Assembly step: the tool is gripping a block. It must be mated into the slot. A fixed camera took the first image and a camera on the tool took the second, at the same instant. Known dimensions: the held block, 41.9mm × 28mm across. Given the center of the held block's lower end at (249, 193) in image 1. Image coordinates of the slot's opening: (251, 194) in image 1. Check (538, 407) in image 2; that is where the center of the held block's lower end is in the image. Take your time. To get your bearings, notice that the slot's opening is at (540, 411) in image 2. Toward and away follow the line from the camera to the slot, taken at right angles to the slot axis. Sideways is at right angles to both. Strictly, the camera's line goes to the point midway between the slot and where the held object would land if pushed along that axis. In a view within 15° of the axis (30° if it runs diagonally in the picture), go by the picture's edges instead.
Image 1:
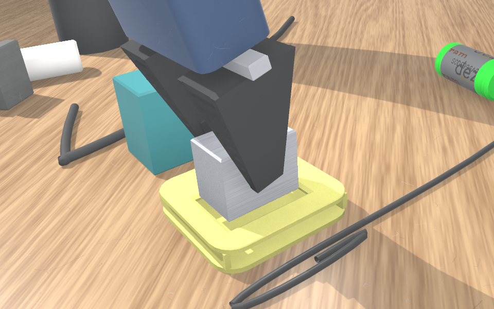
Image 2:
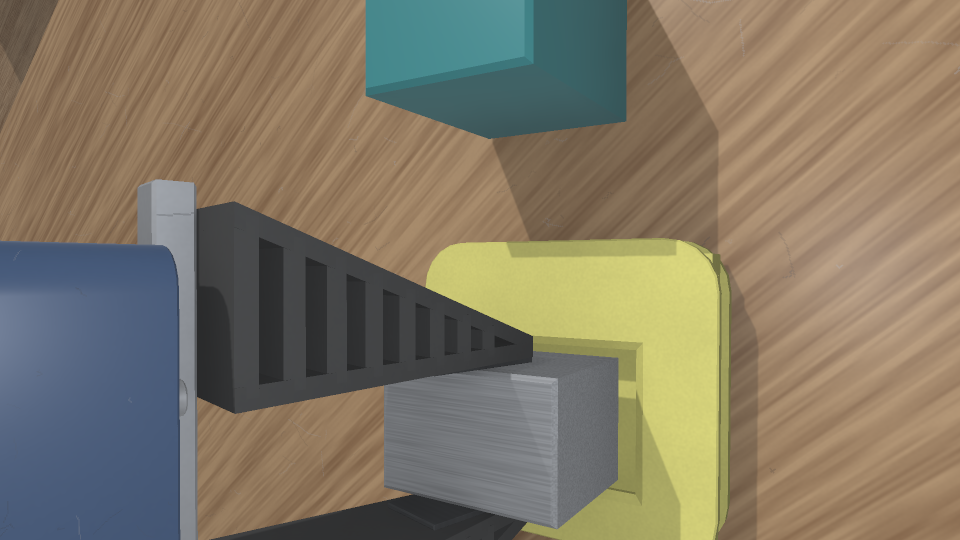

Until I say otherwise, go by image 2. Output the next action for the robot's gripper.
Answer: It's lined up and straight, so slide it straight in.
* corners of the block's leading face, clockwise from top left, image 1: (202, 197), (265, 169), (296, 189), (229, 221)
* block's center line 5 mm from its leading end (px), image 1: (248, 185)
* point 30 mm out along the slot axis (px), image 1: (246, 142)
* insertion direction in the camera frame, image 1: [0.08, 0.86, 0.50]
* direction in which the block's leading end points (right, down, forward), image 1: [0.09, 0.86, 0.50]
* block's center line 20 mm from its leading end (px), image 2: (496, 424)
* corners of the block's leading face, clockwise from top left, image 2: (470, 349), (615, 361), (615, 473), (470, 447)
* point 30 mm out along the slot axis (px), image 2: (476, 439)
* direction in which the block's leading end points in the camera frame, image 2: [0.53, -0.01, 0.85]
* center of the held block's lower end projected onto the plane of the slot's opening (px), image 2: (538, 407)
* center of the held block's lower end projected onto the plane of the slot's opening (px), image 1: (249, 194)
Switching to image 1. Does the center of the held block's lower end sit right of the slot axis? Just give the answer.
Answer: no
